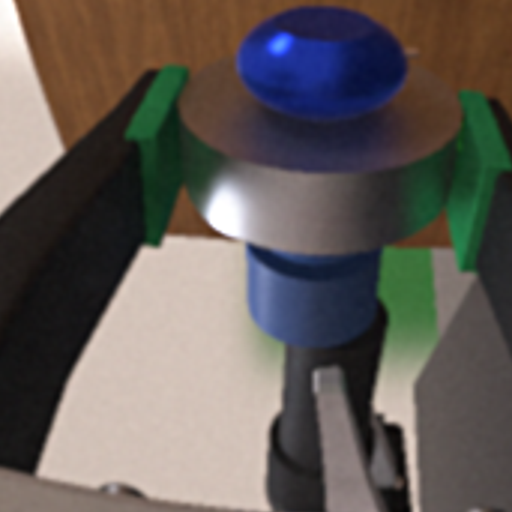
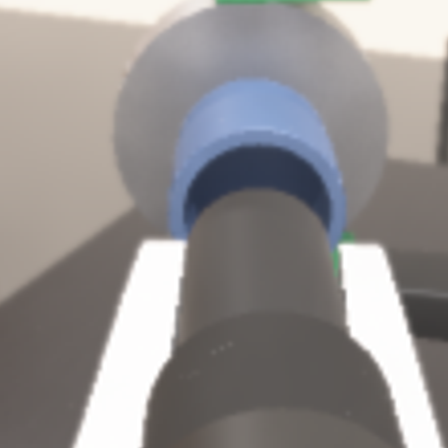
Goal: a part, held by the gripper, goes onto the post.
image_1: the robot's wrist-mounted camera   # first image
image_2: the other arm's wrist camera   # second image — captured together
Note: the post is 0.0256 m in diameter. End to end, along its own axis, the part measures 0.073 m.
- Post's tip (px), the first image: [338, 313]
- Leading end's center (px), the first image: [312, 302]
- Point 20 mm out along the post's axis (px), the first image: [346, 253]
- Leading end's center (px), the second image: [257, 214]
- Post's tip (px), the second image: [258, 257]
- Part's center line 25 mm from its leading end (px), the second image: [253, 164]
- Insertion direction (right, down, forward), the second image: [0.05, 0.42, -0.91]
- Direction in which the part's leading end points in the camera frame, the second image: [0.05, 0.46, -0.89]
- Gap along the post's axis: 3 mm
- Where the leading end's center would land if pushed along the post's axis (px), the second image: [258, 221]
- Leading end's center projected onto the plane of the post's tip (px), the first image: [311, 312]

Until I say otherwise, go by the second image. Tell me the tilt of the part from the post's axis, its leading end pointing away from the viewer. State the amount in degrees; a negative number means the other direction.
2.3

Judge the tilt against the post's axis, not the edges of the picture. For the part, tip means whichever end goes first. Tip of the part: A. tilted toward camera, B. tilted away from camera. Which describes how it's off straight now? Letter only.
B
